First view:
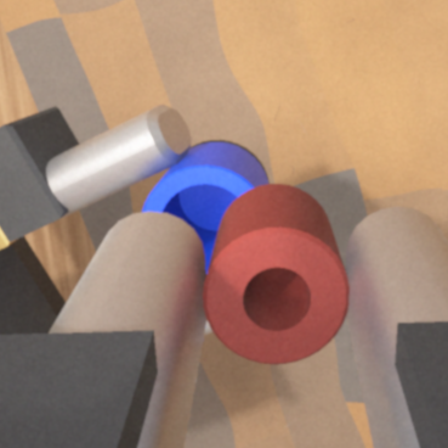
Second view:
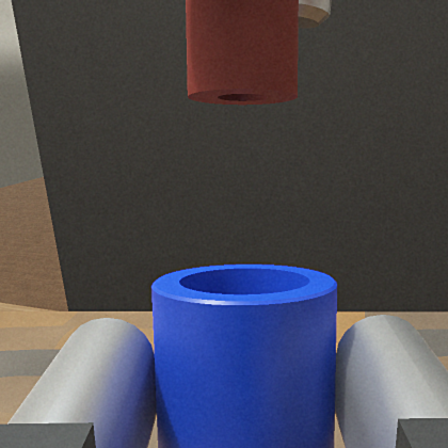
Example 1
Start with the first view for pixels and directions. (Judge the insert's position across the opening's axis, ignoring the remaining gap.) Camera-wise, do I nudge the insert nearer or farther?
farther
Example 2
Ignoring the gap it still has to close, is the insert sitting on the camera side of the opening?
Yes
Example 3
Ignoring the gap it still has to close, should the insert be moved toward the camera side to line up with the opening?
No
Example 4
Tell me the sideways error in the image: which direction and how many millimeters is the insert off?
Right, 13 mm
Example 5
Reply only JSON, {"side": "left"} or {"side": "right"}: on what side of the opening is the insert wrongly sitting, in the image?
{"side": "right"}
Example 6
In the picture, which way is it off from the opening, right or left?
right
